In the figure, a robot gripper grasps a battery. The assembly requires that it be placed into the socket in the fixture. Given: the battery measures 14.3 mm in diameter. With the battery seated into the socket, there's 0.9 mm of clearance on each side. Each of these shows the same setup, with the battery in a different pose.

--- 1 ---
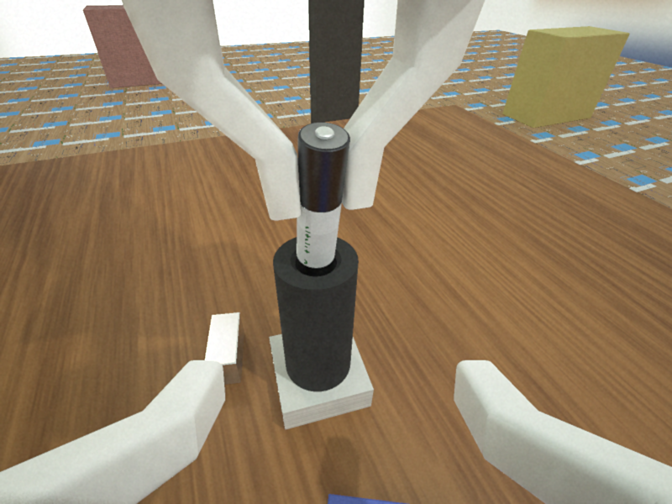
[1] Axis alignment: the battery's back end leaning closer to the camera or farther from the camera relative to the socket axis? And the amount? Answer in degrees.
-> 10° closer
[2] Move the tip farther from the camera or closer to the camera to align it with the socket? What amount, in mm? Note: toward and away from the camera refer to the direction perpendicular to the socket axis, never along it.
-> 0.0 mm
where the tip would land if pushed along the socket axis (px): x=315, y=259

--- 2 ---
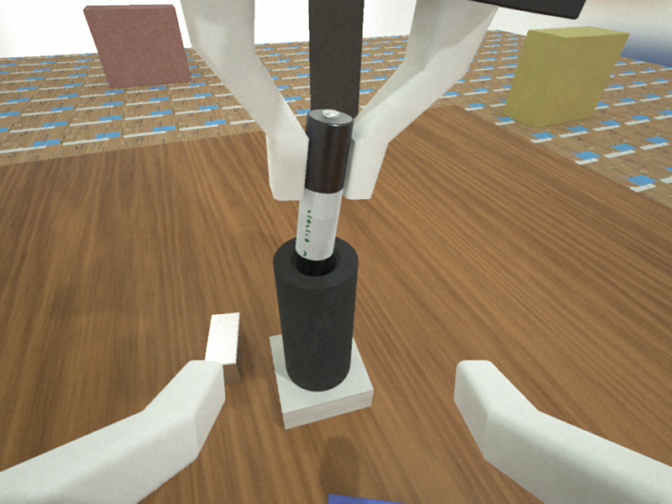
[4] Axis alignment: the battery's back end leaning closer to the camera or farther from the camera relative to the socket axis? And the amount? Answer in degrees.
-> 2° farther
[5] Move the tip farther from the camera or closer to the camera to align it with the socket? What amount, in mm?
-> 2.3 mm closer
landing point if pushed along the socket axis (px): x=314, y=255

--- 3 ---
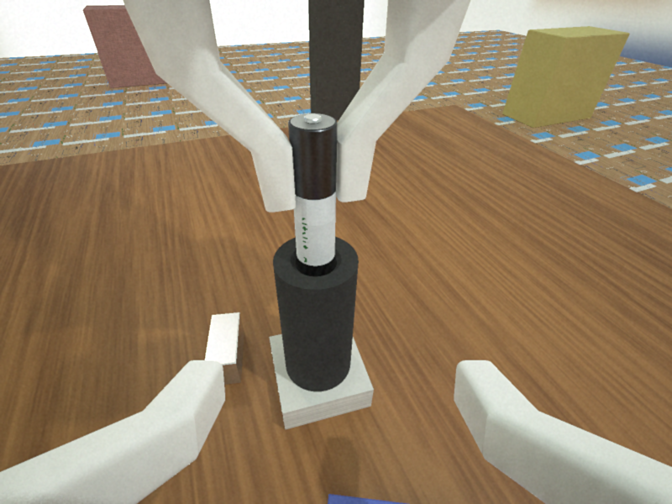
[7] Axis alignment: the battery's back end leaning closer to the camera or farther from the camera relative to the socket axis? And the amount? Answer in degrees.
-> 0°
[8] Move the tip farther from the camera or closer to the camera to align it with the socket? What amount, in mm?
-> 0.0 mm
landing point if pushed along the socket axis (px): x=315, y=259

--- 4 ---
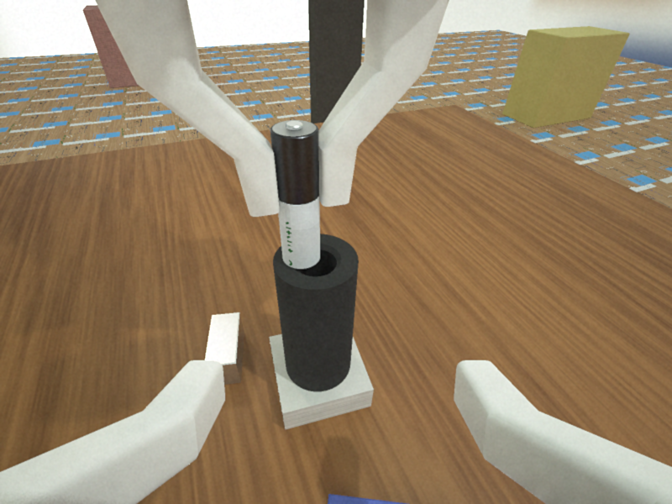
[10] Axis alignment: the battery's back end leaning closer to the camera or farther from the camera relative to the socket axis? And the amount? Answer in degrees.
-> 0°
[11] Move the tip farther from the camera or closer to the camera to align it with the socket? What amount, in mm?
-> 1.4 mm closer
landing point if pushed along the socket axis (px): x=301, y=257

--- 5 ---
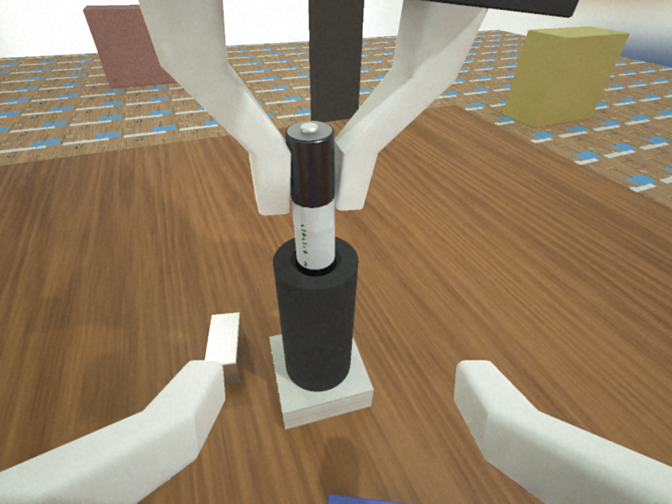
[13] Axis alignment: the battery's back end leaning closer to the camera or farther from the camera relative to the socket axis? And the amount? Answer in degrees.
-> 3° closer
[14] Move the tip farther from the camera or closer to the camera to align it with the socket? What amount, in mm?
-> 0.2 mm closer
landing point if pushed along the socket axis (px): x=315, y=258

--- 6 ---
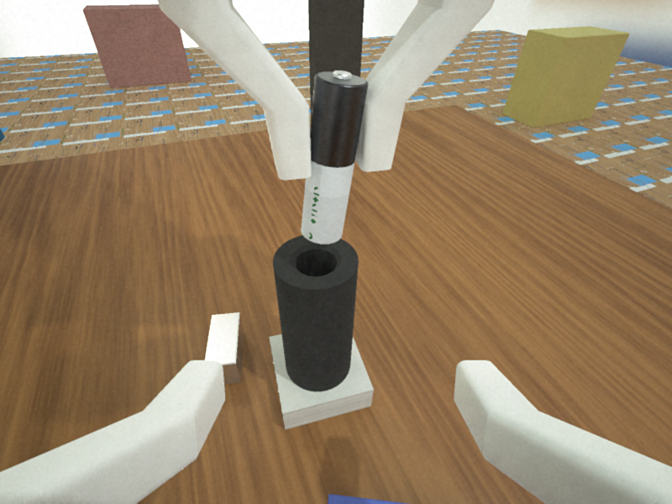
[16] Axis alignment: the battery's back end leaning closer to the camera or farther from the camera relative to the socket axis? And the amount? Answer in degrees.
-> 1° farther
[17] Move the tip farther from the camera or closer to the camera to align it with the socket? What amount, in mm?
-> 3.3 mm farther
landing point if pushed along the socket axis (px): x=321, y=264

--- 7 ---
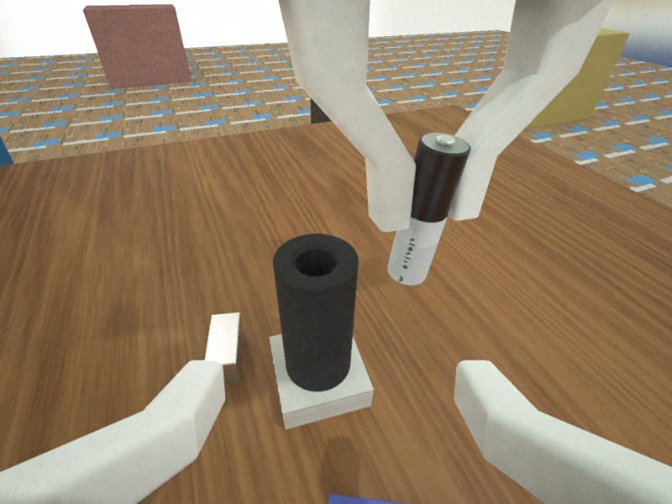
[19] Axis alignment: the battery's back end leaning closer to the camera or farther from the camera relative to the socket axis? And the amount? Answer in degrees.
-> 2° closer
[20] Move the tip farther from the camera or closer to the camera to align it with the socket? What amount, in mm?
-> 3.5 mm farther
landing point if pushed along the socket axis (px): x=406, y=272

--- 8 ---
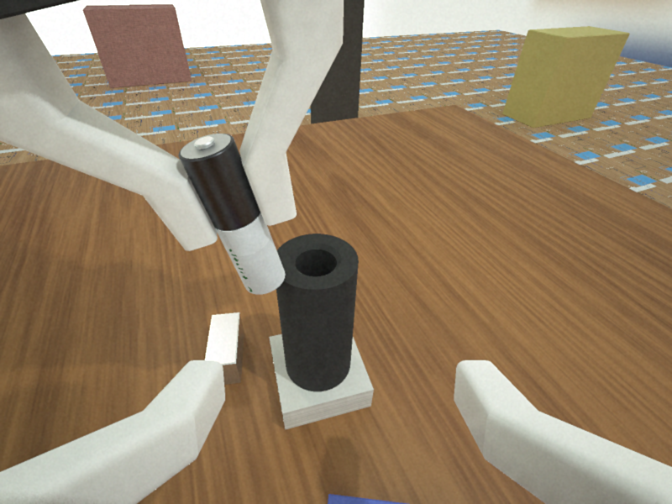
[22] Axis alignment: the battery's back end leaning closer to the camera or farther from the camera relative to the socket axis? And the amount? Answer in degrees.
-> 2° closer
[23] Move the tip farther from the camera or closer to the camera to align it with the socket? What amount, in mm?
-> 12.0 mm farther
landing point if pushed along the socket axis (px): x=266, y=285
